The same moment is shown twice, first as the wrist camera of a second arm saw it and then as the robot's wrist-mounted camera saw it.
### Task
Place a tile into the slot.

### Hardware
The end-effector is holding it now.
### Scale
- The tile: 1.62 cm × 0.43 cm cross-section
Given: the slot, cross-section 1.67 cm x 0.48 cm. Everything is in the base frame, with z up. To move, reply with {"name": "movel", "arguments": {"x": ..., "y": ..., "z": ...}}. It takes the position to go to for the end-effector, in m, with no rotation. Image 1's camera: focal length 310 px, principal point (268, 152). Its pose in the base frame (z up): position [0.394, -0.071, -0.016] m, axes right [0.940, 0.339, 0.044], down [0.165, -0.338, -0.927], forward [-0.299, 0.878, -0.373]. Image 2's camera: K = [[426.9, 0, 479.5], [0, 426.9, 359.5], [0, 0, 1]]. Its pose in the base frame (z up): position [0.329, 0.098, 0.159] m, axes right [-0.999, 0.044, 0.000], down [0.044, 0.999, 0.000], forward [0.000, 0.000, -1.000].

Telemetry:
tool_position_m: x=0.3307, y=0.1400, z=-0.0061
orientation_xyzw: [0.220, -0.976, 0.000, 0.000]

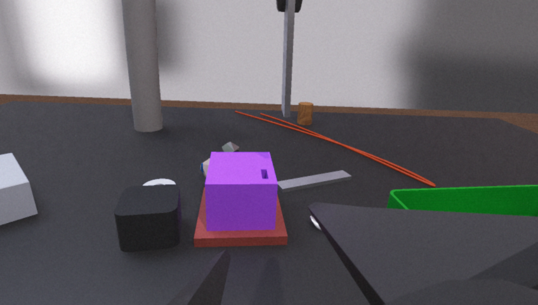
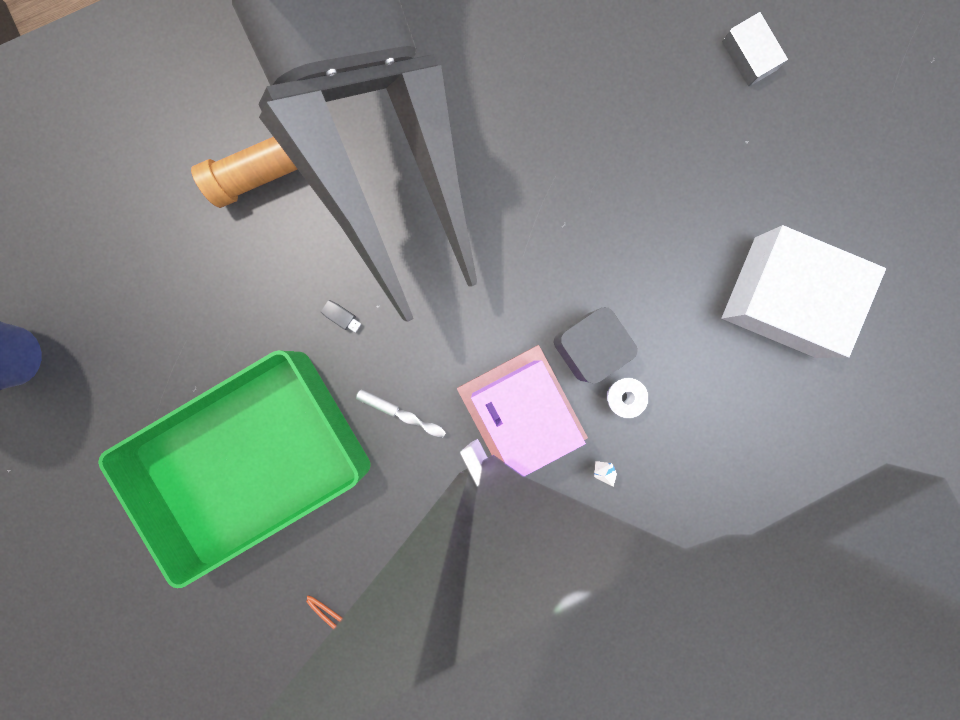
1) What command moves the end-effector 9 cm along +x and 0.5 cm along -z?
{"name": "movel", "arguments": {"x": 0.4207, "y": 0.1400, "z": -0.0111}}

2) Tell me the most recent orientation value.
[0.220, -0.976, 0.000, 0.000]
